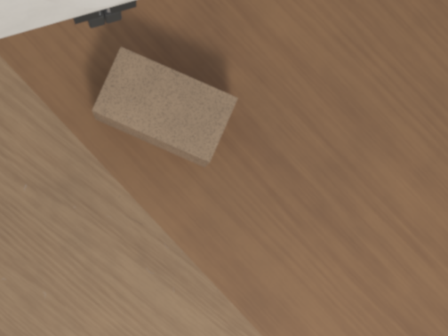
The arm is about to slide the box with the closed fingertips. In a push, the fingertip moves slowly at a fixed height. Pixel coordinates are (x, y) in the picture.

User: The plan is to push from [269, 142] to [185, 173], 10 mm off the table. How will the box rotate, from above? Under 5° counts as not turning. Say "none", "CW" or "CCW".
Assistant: CW

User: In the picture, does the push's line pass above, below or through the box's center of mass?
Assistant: Below it

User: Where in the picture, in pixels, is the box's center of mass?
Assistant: [164, 109]

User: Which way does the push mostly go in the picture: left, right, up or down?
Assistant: left
